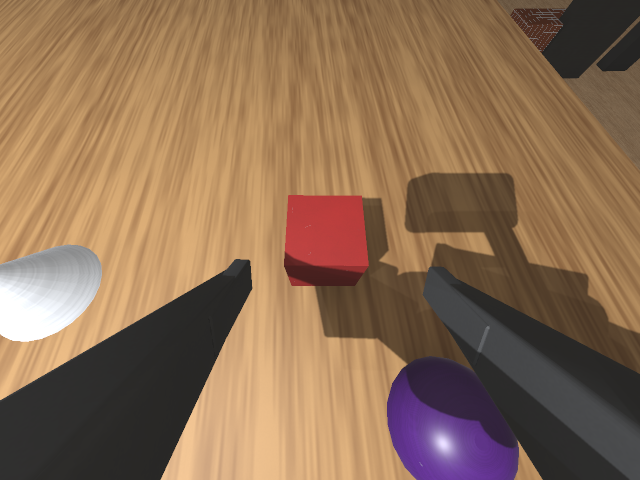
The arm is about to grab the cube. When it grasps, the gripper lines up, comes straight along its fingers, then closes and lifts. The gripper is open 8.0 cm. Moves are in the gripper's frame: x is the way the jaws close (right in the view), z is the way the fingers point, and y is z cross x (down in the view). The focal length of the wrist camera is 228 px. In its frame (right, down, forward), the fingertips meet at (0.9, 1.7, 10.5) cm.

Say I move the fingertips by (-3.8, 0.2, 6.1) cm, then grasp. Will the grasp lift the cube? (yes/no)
no

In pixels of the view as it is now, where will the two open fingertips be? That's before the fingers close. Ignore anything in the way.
(222, 233) and (334, 238)

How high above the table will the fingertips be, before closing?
1.8 cm

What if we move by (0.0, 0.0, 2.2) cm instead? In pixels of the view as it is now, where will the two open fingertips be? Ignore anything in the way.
(263, 255) and (408, 260)

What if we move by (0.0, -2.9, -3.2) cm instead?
(213, 239) and (492, 249)

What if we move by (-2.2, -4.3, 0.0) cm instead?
(188, 175) and (391, 183)

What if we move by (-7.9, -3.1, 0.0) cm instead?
(53, 199) and (249, 207)

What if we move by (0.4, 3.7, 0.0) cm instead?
(264, 338) and (419, 343)

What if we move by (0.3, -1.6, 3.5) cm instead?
(273, 220) and (411, 226)

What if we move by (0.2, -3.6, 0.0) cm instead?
(251, 197) and (447, 204)

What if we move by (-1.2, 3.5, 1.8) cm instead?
(244, 312) and (380, 316)
